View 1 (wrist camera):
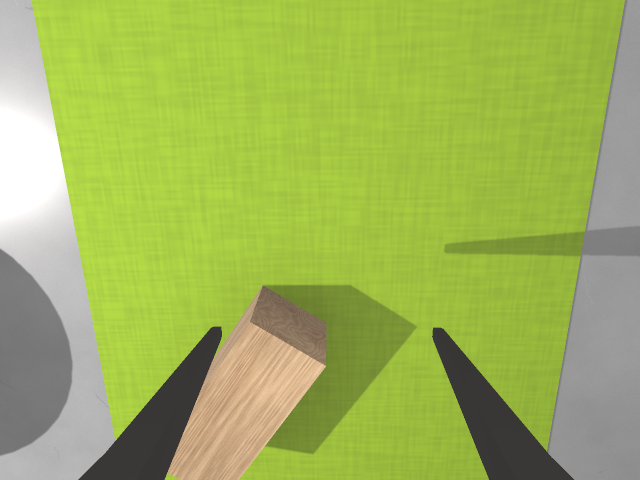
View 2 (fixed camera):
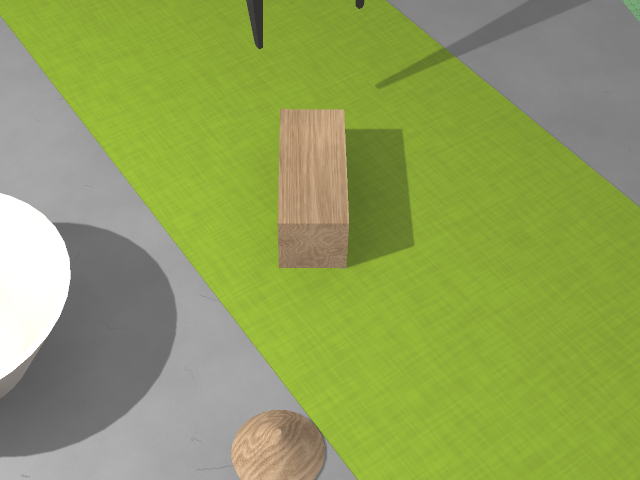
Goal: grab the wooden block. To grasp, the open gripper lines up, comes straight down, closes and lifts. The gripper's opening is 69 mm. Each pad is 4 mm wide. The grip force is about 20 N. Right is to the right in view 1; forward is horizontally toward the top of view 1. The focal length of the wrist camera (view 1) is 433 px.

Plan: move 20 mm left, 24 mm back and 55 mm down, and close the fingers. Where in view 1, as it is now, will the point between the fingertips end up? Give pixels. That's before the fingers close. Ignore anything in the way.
(284, 317)

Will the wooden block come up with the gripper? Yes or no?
No

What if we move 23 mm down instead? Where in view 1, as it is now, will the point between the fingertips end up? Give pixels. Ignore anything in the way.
(326, 301)

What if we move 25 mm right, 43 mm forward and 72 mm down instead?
(381, 168)

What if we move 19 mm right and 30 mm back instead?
(380, 409)

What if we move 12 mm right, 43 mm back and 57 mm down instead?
(351, 352)

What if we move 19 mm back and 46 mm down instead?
(326, 317)

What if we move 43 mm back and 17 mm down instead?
(326, 408)

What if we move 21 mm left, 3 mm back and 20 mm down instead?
(269, 310)
